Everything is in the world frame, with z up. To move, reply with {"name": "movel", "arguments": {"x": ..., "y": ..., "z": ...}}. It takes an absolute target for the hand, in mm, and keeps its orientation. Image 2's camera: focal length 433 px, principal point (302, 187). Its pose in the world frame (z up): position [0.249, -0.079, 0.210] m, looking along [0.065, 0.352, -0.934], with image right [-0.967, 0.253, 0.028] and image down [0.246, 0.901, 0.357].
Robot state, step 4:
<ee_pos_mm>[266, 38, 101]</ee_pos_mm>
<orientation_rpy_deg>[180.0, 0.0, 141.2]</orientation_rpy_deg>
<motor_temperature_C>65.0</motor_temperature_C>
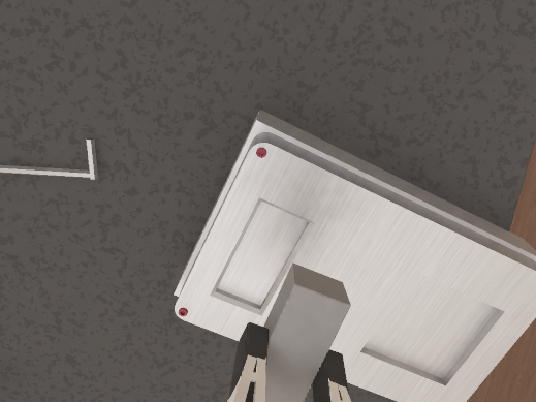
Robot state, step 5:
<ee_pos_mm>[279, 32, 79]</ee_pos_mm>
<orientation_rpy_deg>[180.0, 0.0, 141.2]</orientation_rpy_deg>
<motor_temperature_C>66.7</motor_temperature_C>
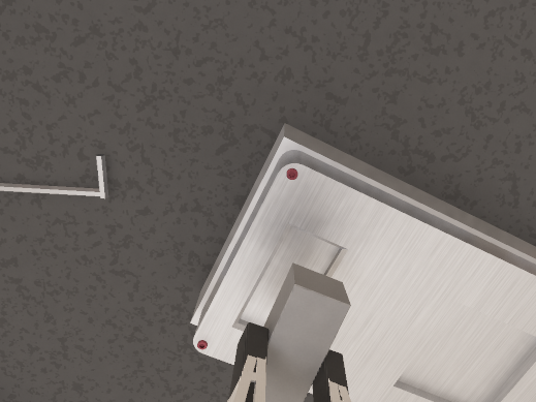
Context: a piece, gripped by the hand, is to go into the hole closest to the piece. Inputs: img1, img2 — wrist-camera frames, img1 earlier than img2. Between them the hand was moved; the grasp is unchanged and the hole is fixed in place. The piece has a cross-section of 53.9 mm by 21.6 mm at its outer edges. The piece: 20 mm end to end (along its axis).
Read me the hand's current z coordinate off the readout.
79 mm

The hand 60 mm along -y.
{"name": "movel", "arguments": {"x": 279, "y": -28, "z": 79}}

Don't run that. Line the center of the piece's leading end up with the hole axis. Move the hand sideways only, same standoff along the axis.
{"name": "movel", "arguments": {"x": 281, "y": 34, "z": 79}}

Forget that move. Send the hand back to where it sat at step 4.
{"name": "movel", "arguments": {"x": 266, "y": 38, "z": 101}}
